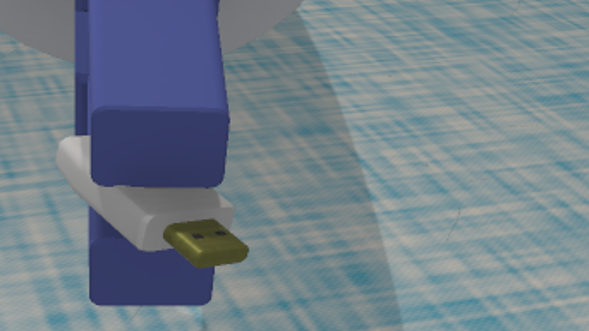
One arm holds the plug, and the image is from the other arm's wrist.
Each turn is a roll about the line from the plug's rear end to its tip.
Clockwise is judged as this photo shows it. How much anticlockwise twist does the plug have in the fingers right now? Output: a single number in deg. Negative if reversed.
-16.9
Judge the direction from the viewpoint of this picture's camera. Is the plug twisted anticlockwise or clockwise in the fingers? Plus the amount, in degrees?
16.9° clockwise
